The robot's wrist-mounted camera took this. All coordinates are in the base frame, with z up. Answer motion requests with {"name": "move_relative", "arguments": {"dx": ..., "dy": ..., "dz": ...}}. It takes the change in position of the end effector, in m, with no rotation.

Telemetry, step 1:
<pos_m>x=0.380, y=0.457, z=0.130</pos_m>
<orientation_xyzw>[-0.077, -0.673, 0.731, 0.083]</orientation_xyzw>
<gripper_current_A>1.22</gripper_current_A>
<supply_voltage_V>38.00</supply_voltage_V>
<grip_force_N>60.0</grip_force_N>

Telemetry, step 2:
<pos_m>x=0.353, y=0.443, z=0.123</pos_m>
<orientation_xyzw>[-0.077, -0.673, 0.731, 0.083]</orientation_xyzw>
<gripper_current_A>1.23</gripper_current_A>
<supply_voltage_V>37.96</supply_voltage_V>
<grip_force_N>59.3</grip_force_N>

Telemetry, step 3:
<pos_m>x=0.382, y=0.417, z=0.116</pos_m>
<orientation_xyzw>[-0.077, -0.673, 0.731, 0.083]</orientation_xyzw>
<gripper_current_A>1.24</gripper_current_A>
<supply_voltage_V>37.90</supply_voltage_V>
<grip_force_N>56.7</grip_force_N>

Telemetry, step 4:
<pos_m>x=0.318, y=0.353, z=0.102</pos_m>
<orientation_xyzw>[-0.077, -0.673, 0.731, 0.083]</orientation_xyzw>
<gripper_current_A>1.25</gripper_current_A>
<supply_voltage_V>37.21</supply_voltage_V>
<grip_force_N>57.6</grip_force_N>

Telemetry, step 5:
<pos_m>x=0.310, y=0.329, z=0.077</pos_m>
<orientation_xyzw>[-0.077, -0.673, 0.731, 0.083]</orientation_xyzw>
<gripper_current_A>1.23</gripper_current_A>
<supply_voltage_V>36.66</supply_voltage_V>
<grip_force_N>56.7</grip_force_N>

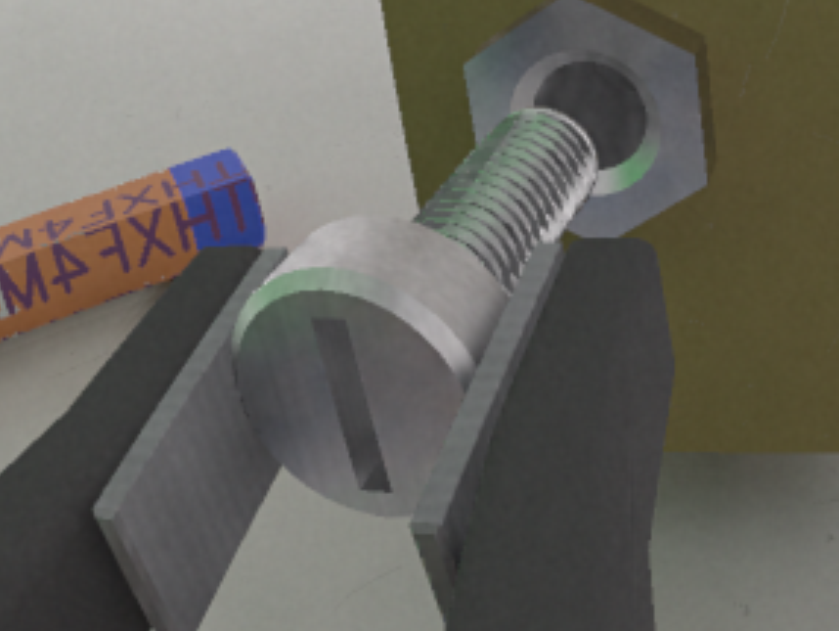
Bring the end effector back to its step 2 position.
{"name": "move_relative", "arguments": {"dx": 0.043, "dy": 0.114, "dz": 0.046}}
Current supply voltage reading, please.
36.66 V
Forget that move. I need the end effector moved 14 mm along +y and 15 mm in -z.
{"name": "move_relative", "arguments": {"dx": 0.000, "dy": 0.014, "dz": -0.015}}
